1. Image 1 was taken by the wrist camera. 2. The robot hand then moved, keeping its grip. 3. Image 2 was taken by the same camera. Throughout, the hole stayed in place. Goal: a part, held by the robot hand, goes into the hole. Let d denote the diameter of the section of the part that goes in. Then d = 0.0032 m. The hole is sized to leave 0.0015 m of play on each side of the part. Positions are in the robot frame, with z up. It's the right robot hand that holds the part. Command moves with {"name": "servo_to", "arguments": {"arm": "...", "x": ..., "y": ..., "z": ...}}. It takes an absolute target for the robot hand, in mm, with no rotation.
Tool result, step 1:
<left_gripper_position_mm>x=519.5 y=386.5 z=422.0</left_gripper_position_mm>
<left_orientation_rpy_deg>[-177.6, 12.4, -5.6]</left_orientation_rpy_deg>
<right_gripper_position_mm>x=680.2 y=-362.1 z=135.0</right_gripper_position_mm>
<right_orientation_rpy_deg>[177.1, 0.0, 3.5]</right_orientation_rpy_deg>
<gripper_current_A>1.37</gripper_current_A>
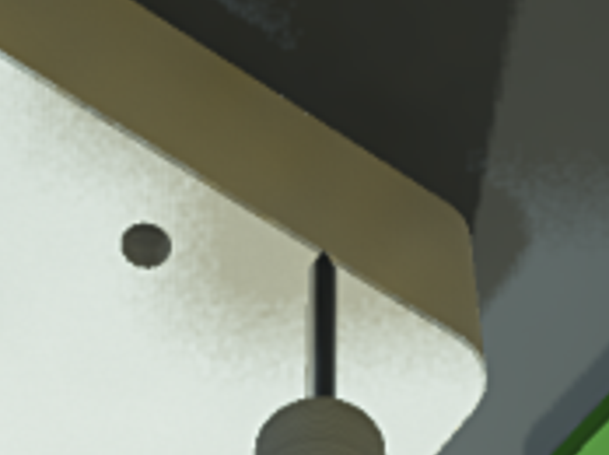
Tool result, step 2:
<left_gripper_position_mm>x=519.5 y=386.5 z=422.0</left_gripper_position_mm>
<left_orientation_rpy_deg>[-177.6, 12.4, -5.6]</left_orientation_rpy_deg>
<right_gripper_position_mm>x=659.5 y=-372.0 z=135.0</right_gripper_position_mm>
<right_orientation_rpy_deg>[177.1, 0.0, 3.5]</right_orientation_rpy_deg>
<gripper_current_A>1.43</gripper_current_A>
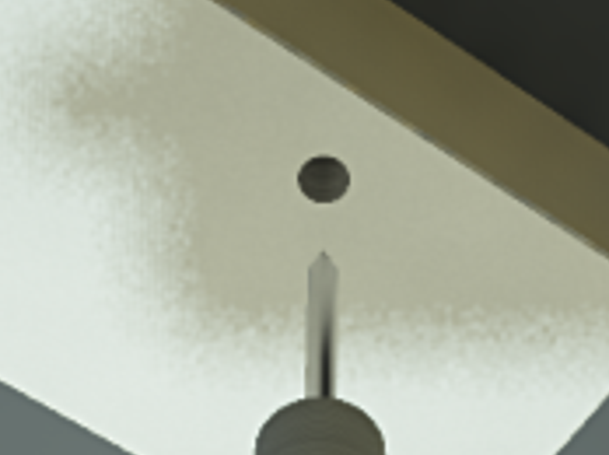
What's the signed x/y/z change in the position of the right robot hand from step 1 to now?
x=-20.7 y=-9.9 z=0.0

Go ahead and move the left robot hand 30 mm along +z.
{"name": "servo_to", "arguments": {"arm": "left", "x": 519.5, "y": 386.5, "z": 452.0}}
